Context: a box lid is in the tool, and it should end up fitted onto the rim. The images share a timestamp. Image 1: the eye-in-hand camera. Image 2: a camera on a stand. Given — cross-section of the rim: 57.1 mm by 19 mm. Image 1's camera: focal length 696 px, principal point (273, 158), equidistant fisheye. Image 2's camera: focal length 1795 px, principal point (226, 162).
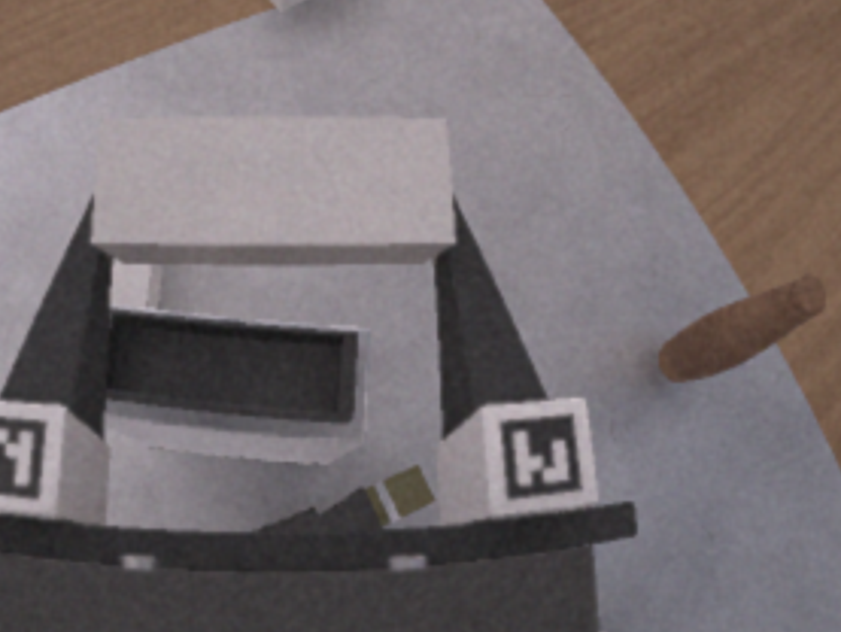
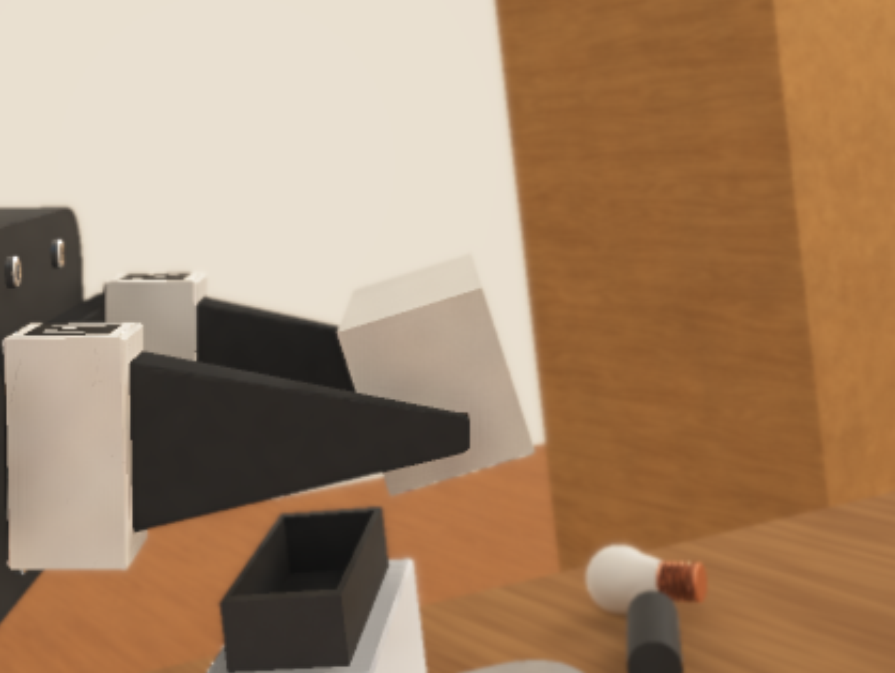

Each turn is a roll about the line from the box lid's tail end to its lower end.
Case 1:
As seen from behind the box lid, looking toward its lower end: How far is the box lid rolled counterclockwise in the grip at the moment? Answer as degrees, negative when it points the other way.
0
